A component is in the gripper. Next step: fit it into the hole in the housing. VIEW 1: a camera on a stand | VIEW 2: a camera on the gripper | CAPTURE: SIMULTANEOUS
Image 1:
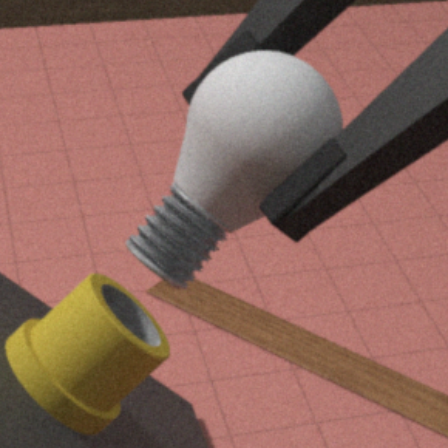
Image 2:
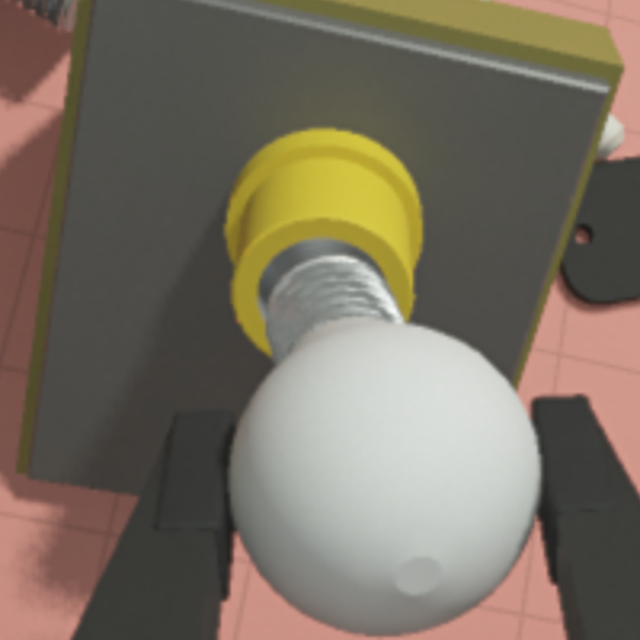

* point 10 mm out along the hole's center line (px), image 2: [322, 334]
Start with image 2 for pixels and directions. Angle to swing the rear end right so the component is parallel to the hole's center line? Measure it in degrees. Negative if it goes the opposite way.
-10
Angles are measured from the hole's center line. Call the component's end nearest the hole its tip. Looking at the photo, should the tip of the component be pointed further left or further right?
It should be pointed further right.
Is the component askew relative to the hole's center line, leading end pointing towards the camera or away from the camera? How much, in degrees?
away, 2°
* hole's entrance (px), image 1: [131, 314]
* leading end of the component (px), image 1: [155, 266]
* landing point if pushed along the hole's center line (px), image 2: [329, 265]
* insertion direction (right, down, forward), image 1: [-0.74, 0.65, 0.18]
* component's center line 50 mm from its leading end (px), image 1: [304, 82]
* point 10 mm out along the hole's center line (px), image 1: [163, 284]
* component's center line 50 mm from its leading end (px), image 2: [411, 553]
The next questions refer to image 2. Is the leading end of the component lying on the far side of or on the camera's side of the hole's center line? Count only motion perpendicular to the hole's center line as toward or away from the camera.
camera's side
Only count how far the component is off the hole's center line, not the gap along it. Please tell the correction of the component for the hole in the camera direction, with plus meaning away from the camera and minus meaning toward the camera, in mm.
+5 mm
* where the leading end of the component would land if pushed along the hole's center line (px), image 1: [115, 303]
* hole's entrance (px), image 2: [323, 296]
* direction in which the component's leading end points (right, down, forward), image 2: [-0.23, -0.48, 0.84]
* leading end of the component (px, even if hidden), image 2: [328, 311]
